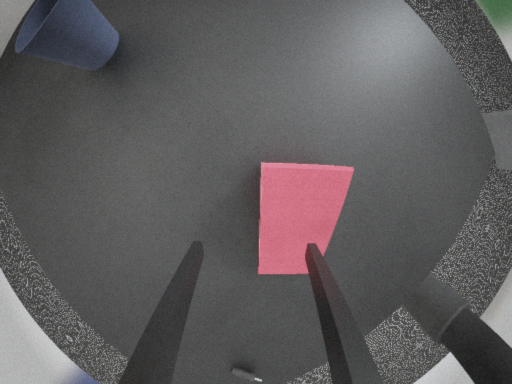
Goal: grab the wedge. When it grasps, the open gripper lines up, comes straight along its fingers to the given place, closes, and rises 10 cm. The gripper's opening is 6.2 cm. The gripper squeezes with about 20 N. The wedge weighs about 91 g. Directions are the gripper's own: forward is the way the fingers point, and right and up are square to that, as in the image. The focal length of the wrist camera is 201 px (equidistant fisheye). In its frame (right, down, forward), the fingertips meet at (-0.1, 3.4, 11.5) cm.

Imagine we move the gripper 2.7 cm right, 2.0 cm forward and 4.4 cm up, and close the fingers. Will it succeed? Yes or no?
Yes

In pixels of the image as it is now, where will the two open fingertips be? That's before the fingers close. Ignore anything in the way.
(249, 167) and (349, 171)
